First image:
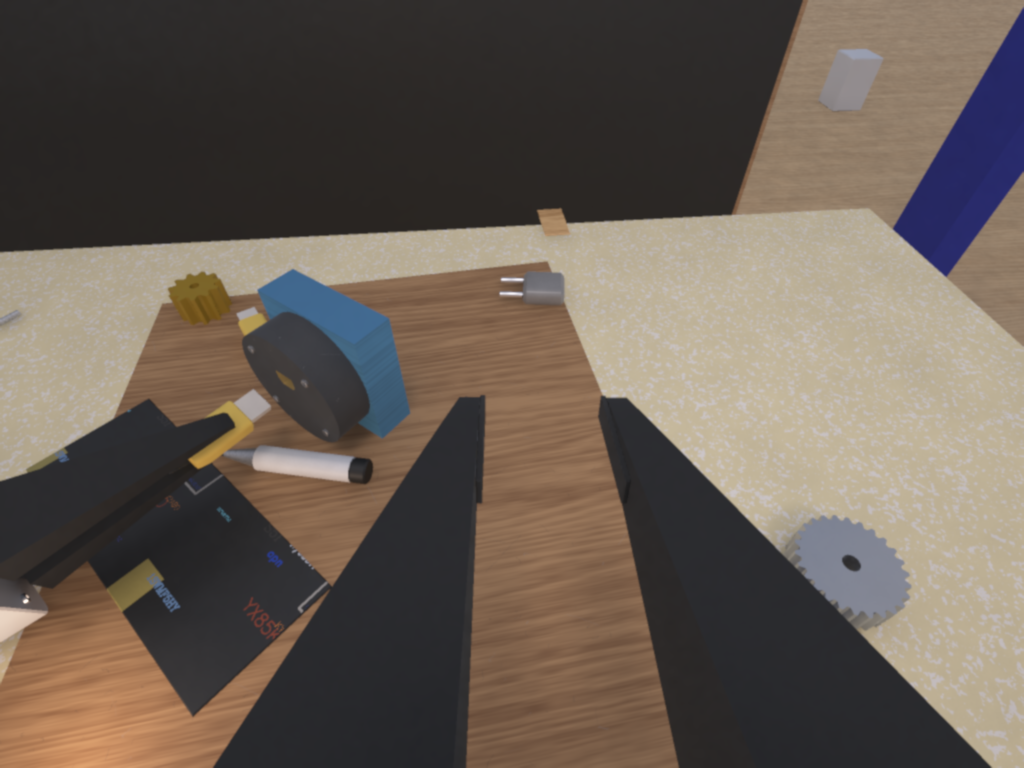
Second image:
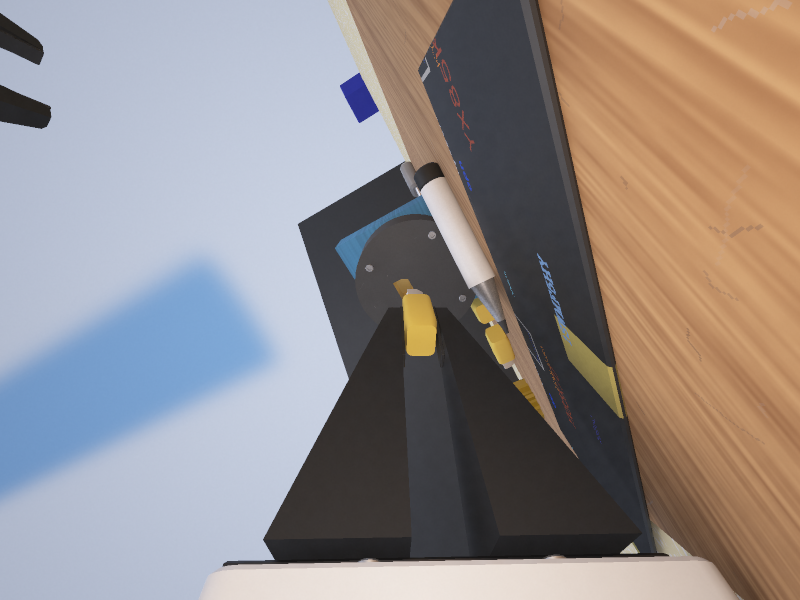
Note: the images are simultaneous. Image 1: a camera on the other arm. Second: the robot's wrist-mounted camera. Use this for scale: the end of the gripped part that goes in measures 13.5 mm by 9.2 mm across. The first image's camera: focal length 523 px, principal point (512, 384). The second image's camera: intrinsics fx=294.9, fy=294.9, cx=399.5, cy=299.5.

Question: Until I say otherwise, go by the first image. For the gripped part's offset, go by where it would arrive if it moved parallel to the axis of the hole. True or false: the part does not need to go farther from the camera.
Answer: True

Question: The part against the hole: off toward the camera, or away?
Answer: away

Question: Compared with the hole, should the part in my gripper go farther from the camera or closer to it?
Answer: It should go closer to the camera.

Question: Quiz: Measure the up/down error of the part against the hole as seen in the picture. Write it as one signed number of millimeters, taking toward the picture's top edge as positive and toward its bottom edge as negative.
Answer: -1.0 mm

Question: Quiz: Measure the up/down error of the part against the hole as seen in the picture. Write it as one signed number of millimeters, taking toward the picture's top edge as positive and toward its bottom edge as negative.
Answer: -1.0 mm
